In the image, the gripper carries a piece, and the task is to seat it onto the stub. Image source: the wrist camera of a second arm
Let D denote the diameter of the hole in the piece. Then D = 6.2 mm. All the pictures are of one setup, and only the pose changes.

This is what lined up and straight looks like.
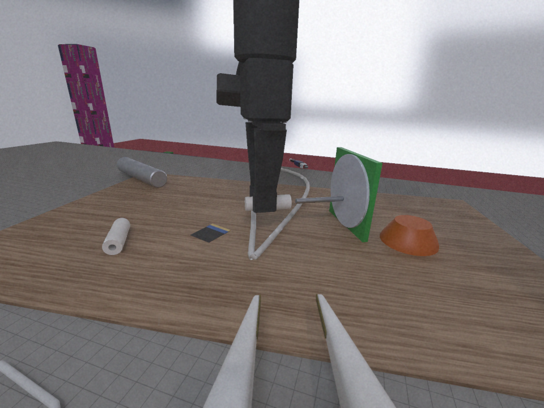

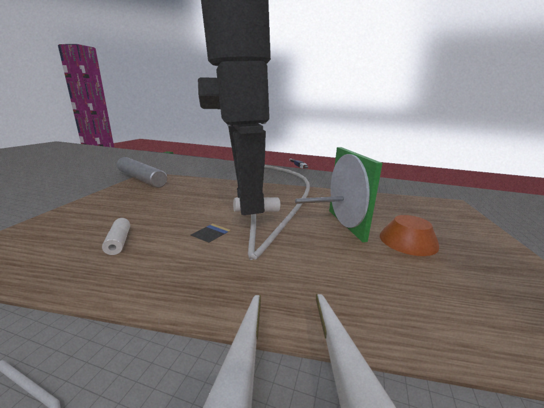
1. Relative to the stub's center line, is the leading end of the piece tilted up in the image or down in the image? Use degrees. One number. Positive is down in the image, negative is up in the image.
+3

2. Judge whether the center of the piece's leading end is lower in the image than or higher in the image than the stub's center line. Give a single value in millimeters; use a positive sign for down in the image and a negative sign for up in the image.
+2.6

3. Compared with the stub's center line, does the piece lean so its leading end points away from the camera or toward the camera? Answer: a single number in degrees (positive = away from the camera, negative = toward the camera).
+6
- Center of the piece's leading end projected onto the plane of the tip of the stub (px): (293, 203)

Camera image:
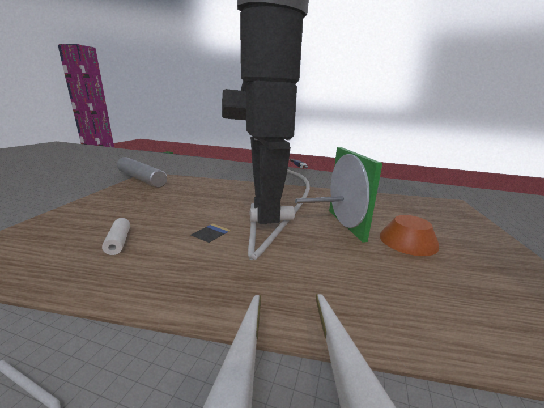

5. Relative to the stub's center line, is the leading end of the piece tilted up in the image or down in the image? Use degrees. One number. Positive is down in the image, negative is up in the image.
+1

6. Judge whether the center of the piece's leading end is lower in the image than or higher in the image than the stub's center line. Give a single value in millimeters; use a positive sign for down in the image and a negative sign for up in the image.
+13.0

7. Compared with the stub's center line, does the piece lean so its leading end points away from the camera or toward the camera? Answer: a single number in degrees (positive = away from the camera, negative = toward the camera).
-1
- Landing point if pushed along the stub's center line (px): (293, 212)

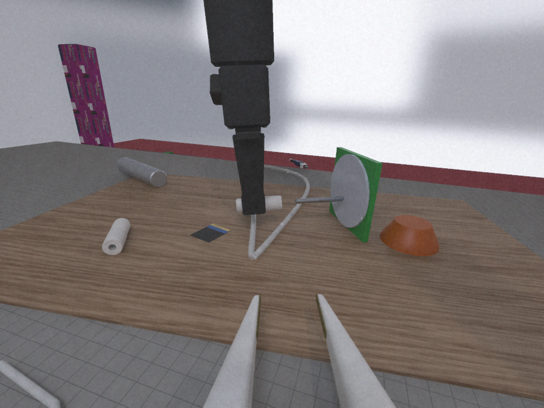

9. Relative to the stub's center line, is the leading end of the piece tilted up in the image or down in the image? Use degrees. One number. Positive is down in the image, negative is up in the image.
-1

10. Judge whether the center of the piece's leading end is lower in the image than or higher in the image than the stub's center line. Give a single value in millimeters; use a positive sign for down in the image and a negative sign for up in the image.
+0.6

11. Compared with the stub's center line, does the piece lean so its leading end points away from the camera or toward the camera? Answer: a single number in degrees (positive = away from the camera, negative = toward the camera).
-9
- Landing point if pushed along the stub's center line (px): (294, 201)

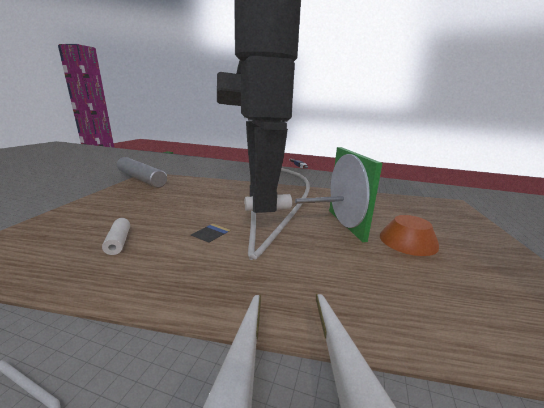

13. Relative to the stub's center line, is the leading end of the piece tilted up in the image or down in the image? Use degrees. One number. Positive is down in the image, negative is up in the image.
0

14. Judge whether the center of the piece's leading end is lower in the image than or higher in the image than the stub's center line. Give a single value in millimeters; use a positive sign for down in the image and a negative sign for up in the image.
0.0

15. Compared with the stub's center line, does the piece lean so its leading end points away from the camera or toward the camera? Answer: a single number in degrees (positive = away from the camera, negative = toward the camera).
0
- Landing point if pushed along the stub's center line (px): (296, 201)

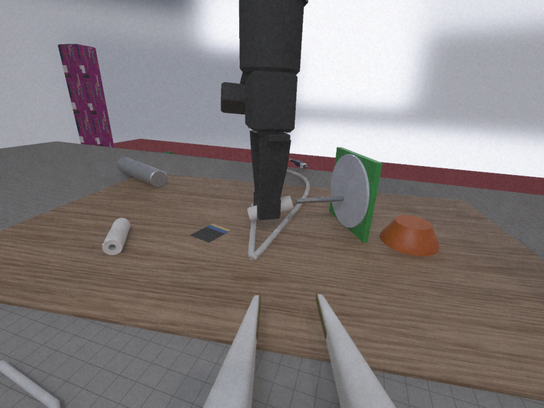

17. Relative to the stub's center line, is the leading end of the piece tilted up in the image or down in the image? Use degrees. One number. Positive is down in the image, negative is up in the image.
-13

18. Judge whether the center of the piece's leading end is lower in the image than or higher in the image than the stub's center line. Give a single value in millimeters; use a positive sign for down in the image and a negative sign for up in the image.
+0.8

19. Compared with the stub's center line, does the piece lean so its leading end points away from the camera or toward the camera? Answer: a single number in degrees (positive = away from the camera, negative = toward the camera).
-13
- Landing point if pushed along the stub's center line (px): (295, 201)

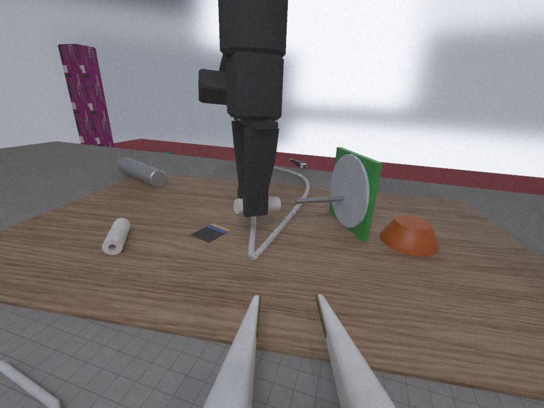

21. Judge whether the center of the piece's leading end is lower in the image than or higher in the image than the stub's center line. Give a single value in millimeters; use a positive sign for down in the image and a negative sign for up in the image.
+1.7

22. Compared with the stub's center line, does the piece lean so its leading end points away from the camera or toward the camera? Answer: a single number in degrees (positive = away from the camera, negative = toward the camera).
+22
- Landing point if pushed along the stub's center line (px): (295, 202)

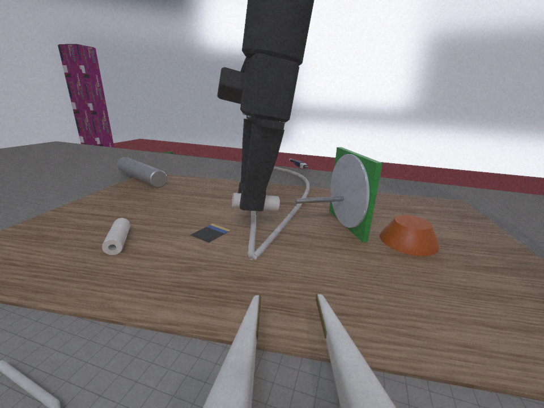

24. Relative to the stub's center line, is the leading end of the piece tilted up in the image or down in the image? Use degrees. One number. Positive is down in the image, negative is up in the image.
+8

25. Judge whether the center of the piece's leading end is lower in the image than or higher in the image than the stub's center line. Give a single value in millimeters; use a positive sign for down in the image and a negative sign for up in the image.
+1.6

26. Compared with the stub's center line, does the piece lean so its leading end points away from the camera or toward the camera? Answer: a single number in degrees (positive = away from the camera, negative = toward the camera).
+3
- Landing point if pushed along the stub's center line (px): (295, 202)
